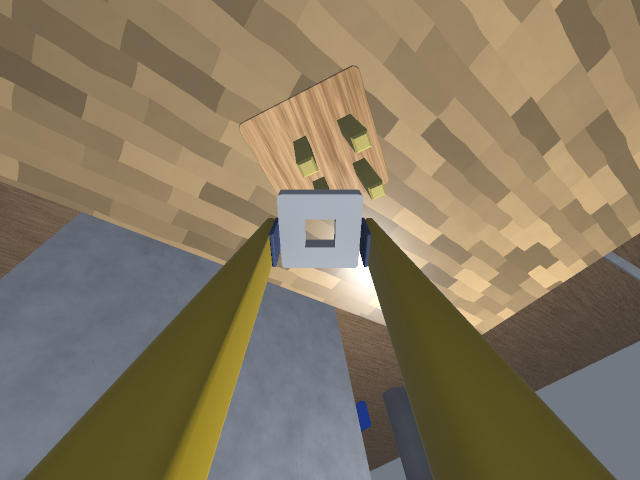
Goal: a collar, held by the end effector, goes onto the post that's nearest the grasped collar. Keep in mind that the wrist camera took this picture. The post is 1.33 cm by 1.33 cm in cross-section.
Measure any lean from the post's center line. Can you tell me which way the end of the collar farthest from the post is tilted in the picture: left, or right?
Left
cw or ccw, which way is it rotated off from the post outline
cw
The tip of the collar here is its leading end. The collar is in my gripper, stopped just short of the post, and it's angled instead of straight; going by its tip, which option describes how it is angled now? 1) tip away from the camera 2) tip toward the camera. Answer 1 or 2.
1
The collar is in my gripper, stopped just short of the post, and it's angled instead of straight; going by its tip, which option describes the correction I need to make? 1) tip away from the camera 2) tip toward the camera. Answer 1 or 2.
2
